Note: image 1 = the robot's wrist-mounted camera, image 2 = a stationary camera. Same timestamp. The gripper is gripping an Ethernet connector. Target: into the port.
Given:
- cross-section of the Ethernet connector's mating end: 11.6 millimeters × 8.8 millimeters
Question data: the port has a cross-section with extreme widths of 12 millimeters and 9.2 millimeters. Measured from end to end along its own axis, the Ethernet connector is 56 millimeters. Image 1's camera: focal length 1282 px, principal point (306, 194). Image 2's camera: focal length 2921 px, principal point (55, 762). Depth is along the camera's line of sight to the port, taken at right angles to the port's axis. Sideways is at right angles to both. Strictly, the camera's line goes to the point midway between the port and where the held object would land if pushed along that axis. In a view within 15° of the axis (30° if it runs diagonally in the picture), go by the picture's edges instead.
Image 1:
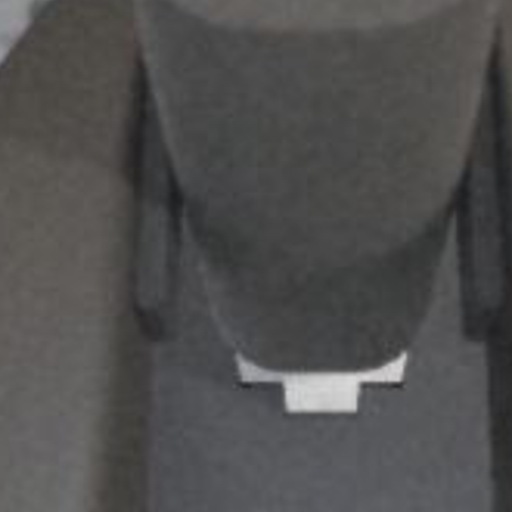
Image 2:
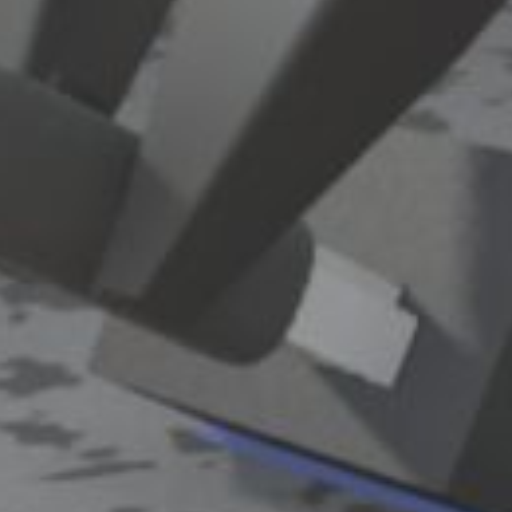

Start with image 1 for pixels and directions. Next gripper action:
It's lined up and straight, so slide it straight in.
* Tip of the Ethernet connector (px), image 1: (321, 339)
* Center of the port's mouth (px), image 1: (321, 341)
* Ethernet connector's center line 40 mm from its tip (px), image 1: (317, 81)
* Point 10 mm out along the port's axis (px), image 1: (321, 298)
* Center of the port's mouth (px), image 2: (364, 340)
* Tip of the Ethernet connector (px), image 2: (362, 340)
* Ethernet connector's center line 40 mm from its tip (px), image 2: (48, 189)
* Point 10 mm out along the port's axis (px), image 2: (291, 305)
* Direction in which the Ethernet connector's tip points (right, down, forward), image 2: [0.71, 0.21, 0.67]
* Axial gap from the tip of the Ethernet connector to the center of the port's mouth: 0 mm
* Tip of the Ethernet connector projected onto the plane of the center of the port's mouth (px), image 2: (363, 341)
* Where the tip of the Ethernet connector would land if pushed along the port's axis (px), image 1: (321, 340)
